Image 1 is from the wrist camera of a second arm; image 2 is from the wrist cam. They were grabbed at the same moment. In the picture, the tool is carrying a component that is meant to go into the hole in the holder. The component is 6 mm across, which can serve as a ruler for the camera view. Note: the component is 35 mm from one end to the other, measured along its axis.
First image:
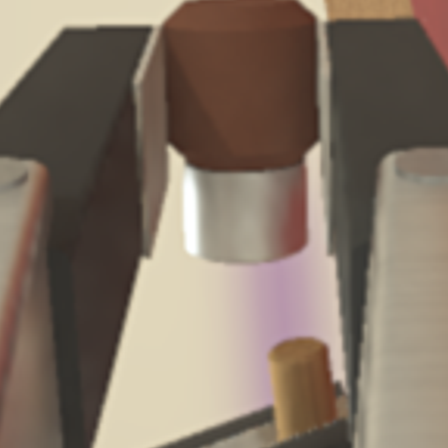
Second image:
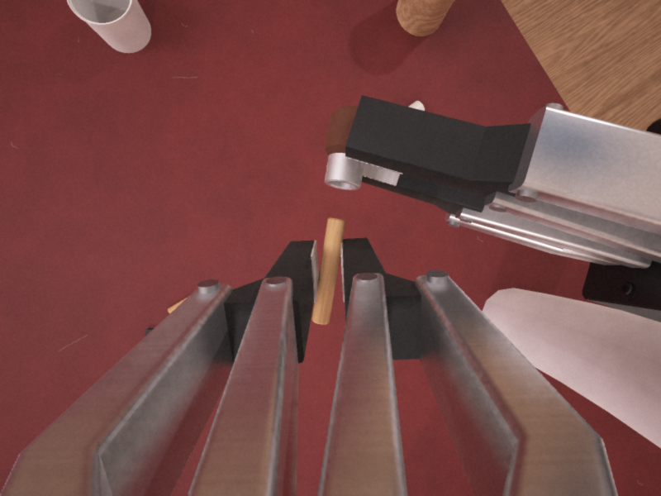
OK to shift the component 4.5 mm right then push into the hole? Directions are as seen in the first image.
Not yet. That move goes the wrong way. Swing the component's rear end 6° left, pivoting on its tip. Move the component 4.5 mm left. Then push it straight in.
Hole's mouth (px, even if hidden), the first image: (247, 246)
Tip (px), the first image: (297, 346)
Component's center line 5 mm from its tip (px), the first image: (304, 395)
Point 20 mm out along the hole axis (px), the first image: (253, 443)
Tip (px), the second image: (336, 218)
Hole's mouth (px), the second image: (342, 185)
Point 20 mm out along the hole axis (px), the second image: (332, 247)
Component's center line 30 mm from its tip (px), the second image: (322, 306)
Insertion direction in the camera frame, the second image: [0.16, -0.99, 0.04]
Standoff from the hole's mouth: 10.3 mm
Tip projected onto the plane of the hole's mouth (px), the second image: (341, 188)
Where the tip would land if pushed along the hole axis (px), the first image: (294, 244)

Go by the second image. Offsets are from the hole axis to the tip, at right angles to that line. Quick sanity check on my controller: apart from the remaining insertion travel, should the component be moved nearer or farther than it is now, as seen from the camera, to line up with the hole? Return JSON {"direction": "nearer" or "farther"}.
{"direction": "nearer"}

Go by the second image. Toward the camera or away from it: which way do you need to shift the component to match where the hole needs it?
Toward
